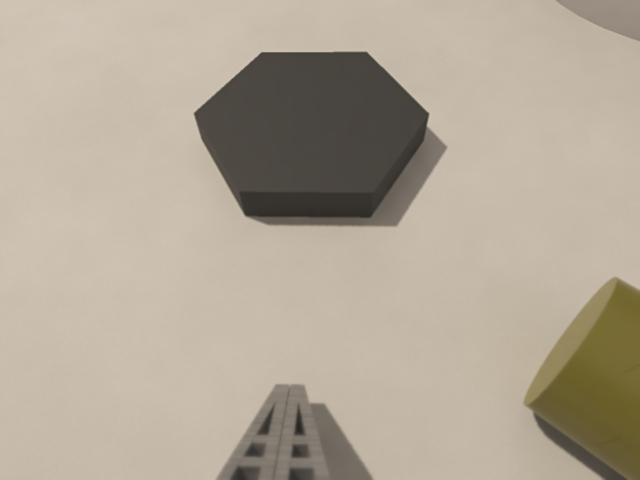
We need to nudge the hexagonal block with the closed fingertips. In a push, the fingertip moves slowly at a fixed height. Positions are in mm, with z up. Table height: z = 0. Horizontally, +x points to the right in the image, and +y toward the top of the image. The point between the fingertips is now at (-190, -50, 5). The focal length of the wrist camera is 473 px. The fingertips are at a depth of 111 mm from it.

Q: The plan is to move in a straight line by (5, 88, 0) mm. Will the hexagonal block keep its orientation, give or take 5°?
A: Yes.
